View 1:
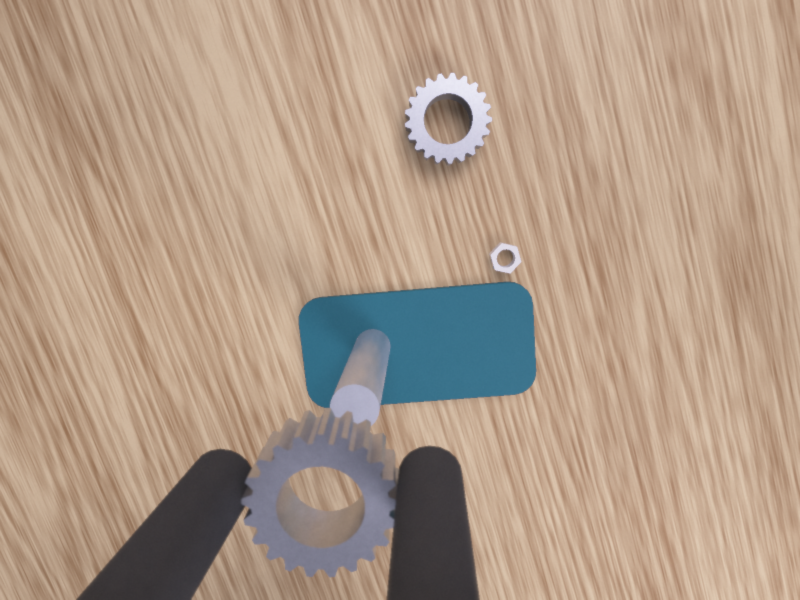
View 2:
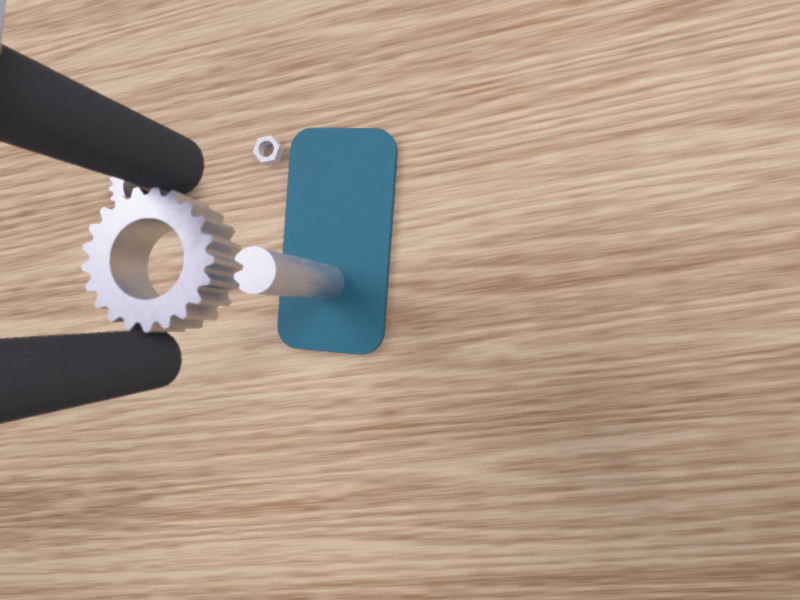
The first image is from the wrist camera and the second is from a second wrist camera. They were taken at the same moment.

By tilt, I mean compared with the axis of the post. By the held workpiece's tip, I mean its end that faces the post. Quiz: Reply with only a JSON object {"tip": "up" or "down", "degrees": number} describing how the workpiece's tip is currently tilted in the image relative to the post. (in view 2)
{"tip": "down", "degrees": 2}
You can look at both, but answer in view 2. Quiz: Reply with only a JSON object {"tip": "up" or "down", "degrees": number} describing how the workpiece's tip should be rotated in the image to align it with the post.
{"tip": "up", "degrees": 2}
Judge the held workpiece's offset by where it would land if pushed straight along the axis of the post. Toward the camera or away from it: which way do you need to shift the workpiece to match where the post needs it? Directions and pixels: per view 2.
Away
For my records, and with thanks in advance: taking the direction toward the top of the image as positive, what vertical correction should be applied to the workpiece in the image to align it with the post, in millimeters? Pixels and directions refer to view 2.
+2 mm
